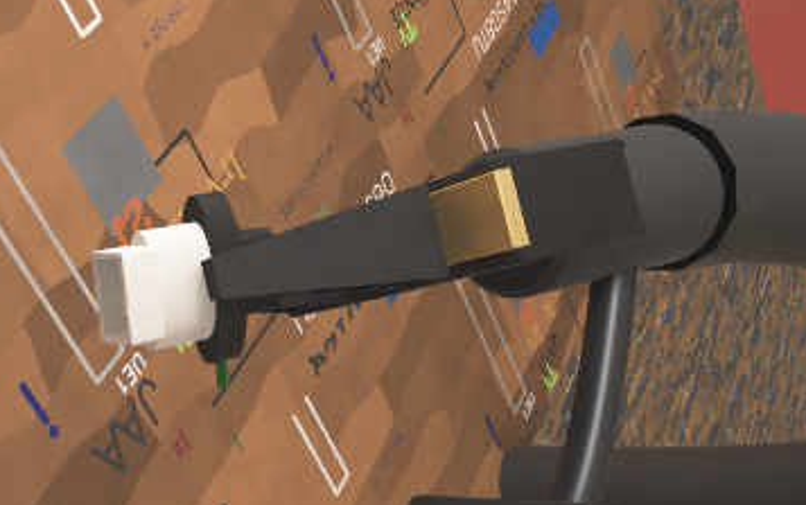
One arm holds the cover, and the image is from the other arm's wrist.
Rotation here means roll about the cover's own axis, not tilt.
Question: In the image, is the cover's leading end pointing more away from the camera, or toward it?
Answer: Toward
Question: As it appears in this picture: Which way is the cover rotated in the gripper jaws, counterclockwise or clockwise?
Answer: Clockwise
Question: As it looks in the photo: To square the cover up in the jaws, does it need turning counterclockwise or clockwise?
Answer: Counterclockwise
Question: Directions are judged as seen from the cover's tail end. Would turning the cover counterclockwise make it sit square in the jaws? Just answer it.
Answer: No
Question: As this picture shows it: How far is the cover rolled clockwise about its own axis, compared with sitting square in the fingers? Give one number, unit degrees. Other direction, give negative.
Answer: 13.2
